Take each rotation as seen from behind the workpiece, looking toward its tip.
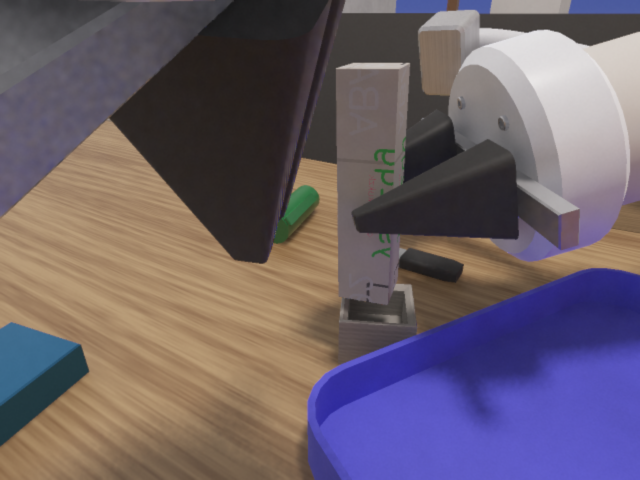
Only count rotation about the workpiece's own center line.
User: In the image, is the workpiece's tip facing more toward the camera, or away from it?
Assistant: Away

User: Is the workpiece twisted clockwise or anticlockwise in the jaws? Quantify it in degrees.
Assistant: 27° clockwise
